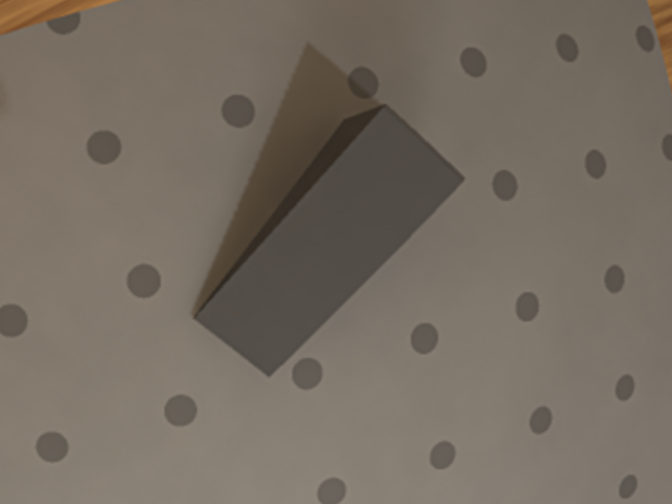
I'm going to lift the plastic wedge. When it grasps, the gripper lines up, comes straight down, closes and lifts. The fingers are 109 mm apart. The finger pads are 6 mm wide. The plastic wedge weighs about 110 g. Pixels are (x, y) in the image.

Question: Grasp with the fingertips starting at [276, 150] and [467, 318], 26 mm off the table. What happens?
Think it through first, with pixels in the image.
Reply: Way in: clear.
The fingers overlap it by 10 mm from their tips.
Width at the pads: 42 mm
Once gripped, the pads press on it head-on.
Weight: about 110 g
Center of mass: [342, 218], 3 mm horizontally from the middle of where it's gripped
The pads can hold that.
Answer: It's held firmly, and lifts cleanly.
